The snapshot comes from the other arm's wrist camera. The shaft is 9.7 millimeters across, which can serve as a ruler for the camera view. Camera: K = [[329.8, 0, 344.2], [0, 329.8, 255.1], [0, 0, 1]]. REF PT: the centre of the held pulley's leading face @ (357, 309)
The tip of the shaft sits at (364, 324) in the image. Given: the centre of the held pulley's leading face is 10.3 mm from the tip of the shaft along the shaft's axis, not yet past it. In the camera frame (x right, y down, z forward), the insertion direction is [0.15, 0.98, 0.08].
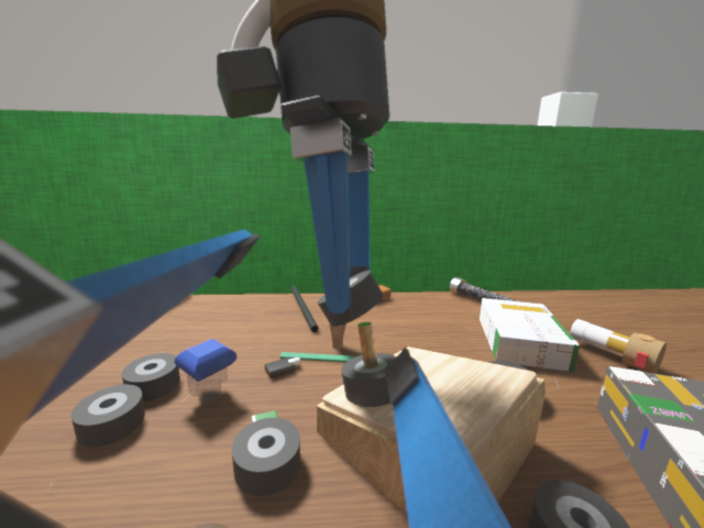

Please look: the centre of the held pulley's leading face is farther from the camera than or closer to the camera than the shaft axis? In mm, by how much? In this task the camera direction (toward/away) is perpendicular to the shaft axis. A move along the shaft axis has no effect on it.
Unclear from this view: somewhere between 10.0 mm closer and 1.0 mm farther. I'd look again from closer, or from another side.
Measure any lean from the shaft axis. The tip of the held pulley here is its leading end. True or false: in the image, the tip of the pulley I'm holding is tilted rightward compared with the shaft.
True
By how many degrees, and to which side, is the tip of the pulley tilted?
22° to the right
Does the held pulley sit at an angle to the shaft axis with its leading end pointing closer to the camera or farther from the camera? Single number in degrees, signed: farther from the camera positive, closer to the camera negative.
0
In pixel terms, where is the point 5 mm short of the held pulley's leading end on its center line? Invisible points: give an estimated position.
(353, 303)
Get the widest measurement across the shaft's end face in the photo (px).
14 px
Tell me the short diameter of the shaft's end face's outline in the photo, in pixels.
4 px
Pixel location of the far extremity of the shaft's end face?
(364, 322)
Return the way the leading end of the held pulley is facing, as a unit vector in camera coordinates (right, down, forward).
[0.51, 0.86, 0.07]
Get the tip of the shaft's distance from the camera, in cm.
22.6 cm
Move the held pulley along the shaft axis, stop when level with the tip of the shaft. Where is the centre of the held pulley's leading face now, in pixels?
(359, 324)
